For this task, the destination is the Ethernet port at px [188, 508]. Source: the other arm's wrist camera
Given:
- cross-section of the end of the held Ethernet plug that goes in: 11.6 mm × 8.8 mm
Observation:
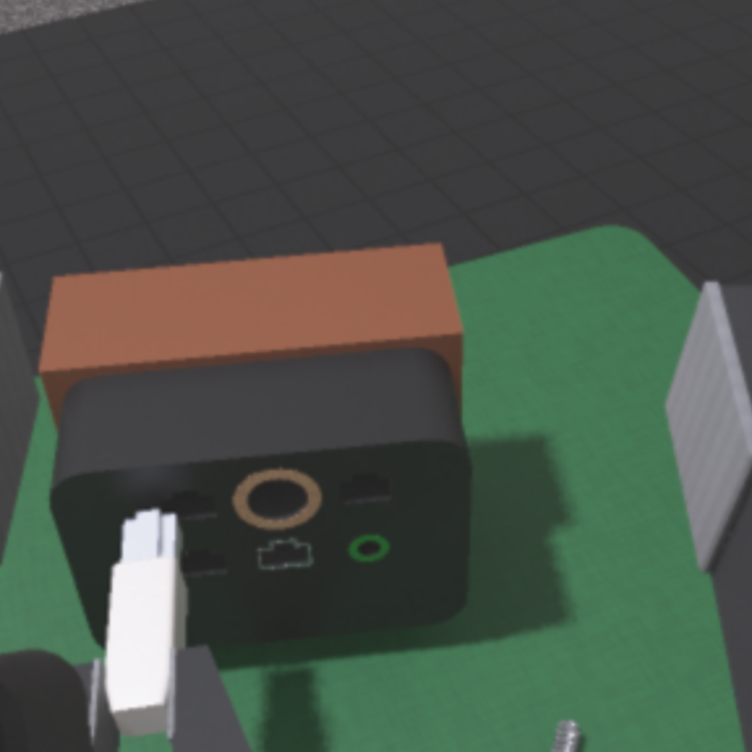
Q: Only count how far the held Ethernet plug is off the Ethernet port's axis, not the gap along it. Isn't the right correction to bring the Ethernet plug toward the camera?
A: Yes
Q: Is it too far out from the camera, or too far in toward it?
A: Too far out from the camera, 2 mm.
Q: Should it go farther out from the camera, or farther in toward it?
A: Farther in toward the camera, 2 mm.
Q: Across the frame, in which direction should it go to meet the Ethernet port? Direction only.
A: right
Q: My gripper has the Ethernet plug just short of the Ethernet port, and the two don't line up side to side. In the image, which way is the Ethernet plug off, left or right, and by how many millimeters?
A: Left, 8 mm
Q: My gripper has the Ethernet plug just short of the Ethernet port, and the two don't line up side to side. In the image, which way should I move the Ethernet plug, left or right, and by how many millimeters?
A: Right, 8 mm
